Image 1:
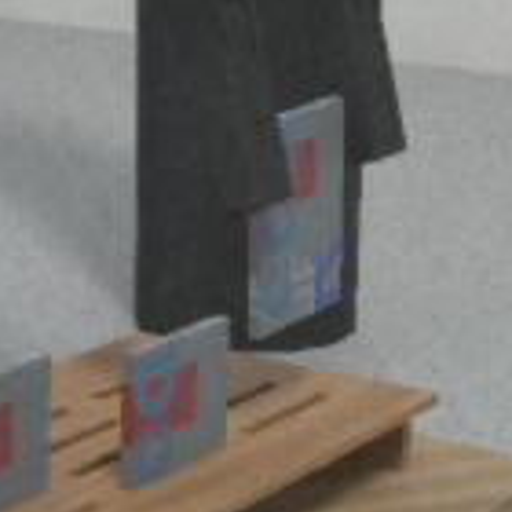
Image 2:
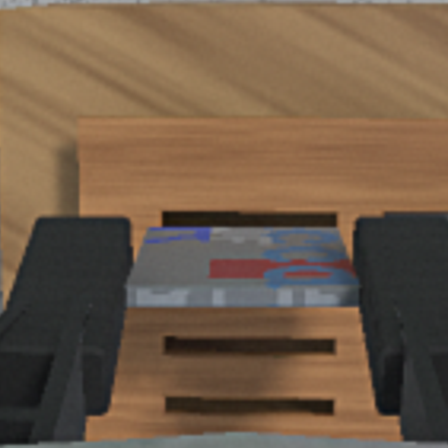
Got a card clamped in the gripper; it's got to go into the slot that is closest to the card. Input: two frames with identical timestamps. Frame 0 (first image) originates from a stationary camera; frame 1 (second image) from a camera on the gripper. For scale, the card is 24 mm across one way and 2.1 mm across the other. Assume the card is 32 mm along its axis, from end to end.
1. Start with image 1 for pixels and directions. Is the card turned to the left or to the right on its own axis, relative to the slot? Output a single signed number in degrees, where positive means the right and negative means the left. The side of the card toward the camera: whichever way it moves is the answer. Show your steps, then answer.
Across its leading end, its midline runs from (289, 317) to (301, 319)
Matched to the slot, that would run from (289, 317) to (301, 319)
So it's rolled about 0°
=> 0
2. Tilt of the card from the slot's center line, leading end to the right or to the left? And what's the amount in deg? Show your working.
Leading end at (295, 318)
30 mm back along its center line: (298, 123)
If it were straight, that would be at (303, 122)
The difference has a component of 5.0 px to the left
At about 6.9 px/mm, that's 5.0 / 6.9 = 0.7 mm
Its back end leans asin(0.7 / 30) = 1° that way, so its leading end points to the right
=> Right, 1°
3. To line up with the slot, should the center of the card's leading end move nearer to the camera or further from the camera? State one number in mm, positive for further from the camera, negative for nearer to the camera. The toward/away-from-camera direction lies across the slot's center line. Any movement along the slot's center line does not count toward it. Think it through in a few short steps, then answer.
Leading end at (295, 318), slot at (284, 412)
Gap along the axis ≈ 15.0 mm
Pushed straight in, it lands at (291, 413)
Its miss has a component of 1.0 px nearer to the camera
Scale that way ≈ 2.01 px/mm
Offset = 1.0 / 2.01 = 0.5 mm
=> 0.5
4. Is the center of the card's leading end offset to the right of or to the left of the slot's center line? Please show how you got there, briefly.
Leading end at (295, 318), slot at (284, 412)
Gap along the axis ≈ 15.0 mm
Pushed straight in, it lands at (291, 413)
Its miss has a component of 6.7 px to the right
Scale that way ≈ 6.63 px/mm
Offset = 6.7 / 6.63 = 1.0 mm
=> Right
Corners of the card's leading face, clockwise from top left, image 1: (247, 338), (328, 297), (340, 300), (260, 340)
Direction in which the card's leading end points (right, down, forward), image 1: [0.03, 0.96, 0.28]
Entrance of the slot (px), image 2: (248, 221)
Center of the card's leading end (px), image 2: (242, 234)
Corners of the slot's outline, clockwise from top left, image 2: (161, 211), (336, 213), (336, 230), (161, 228)
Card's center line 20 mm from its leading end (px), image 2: (242, 270)
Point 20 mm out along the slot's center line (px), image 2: (241, 251)
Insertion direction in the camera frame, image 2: [0.05, -0.13, 0.99]
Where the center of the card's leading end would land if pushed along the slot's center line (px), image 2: (248, 213)
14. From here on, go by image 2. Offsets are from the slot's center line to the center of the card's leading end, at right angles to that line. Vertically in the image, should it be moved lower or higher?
Lower
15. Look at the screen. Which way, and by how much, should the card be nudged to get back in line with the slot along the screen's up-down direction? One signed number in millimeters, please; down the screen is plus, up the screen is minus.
+1.1 mm
